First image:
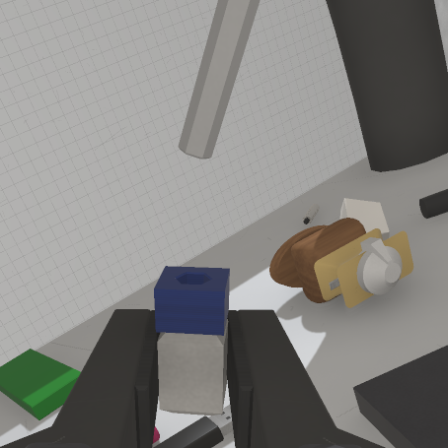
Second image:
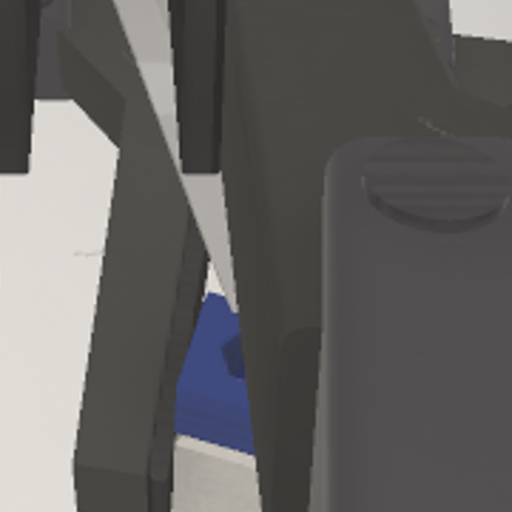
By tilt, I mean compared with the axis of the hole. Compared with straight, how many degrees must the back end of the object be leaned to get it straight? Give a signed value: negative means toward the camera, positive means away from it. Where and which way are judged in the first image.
+3.4°

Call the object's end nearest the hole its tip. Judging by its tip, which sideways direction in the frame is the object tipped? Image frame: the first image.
Left

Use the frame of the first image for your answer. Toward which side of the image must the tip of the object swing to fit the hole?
Right

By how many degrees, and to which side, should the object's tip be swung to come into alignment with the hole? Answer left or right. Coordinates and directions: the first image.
17.3 degrees, right

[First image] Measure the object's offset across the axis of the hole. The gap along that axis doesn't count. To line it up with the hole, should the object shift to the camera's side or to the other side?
the camera's side

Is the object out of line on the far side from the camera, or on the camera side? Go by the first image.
On the far side from the camera, 6 mm.
